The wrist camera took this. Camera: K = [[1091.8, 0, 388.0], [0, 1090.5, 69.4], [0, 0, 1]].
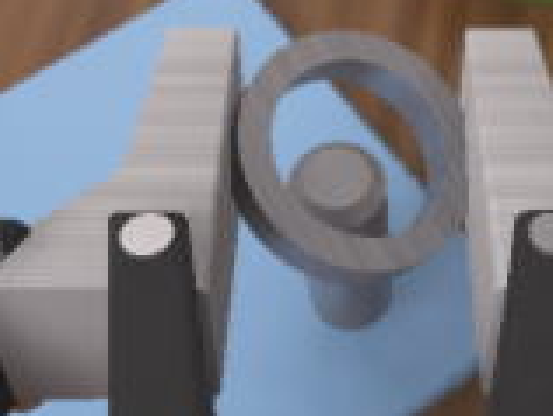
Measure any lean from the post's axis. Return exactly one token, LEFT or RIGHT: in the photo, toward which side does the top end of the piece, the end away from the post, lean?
RIGHT
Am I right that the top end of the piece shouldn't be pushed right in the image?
Yes
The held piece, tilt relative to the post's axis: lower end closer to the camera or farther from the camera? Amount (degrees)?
farther, 11°
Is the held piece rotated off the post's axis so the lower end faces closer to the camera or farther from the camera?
farther
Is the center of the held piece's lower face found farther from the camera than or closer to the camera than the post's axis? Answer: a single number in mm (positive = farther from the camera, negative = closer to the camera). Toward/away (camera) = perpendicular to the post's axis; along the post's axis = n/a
-7
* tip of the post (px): x=336, y=177
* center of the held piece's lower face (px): x=343, y=163
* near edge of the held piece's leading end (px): x=350, y=285
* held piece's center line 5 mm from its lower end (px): x=360, y=147
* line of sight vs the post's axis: 29°
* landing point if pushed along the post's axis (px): x=351, y=224
